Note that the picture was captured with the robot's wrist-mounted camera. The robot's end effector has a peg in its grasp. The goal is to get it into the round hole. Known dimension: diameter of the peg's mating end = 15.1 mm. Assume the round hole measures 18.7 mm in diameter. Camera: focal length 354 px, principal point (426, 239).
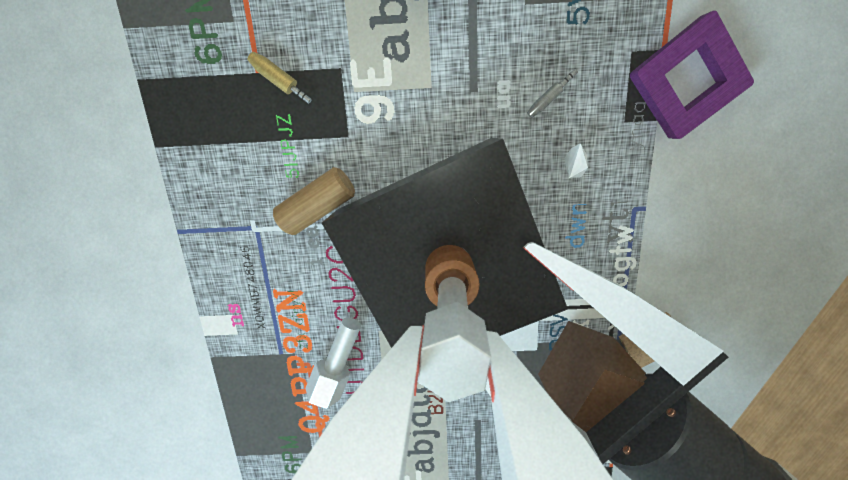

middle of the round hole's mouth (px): (452, 286)
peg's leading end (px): (452, 289)
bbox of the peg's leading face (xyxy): [438, 277, 465, 302]
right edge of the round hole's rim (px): (468, 283)
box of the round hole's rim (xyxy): [435, 270, 468, 301]
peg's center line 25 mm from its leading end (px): (452, 311)
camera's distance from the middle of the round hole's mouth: 19.9 cm
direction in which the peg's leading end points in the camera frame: [0.06, -0.29, 0.96]
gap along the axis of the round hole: 1.6 mm
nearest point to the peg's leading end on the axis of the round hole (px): (452, 287)
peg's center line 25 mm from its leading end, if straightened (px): (455, 311)
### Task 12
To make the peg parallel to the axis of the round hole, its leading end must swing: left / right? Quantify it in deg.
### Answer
3° left
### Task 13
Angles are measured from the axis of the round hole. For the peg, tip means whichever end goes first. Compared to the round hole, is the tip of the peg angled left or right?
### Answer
Right.
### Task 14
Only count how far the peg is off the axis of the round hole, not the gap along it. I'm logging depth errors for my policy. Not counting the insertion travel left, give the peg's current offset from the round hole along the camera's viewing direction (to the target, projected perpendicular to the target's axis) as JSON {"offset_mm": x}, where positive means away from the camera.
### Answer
{"offset_mm": 1.3}
